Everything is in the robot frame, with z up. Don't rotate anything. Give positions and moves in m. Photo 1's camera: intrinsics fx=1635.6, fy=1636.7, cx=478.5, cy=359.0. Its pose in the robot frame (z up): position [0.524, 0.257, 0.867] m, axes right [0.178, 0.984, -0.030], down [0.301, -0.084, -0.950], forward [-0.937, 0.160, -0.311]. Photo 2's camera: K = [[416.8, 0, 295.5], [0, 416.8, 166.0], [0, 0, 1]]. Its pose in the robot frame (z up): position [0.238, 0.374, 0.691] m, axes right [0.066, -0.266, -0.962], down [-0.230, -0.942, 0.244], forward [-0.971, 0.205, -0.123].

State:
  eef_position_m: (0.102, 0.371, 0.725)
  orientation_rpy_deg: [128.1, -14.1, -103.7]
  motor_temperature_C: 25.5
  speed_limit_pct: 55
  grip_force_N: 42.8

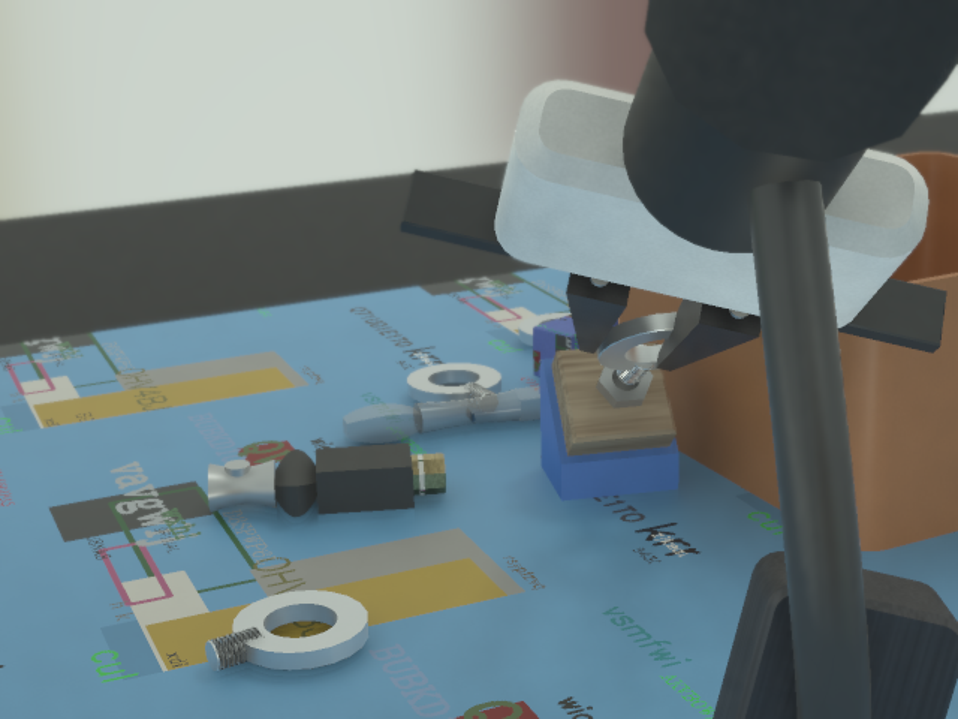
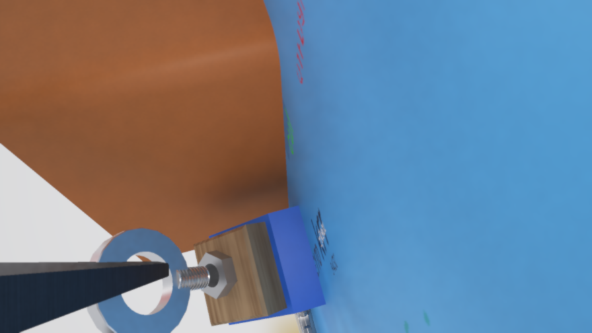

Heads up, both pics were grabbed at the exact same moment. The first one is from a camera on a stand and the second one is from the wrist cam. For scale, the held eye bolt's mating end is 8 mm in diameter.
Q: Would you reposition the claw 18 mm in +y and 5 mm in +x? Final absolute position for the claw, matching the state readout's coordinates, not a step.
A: (0.107, 0.389, 0.725)
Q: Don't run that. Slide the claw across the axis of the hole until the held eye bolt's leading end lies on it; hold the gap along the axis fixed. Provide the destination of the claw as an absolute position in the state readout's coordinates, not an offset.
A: (0.102, 0.371, 0.725)
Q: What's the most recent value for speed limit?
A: 55%
